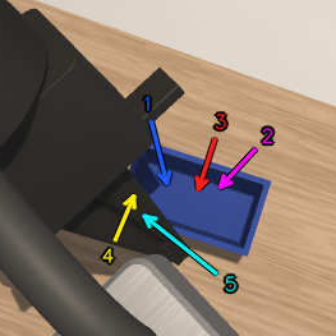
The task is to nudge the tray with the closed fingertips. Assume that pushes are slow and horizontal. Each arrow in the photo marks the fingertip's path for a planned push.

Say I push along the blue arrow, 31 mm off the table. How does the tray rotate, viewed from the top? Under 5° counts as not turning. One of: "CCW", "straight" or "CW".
CCW
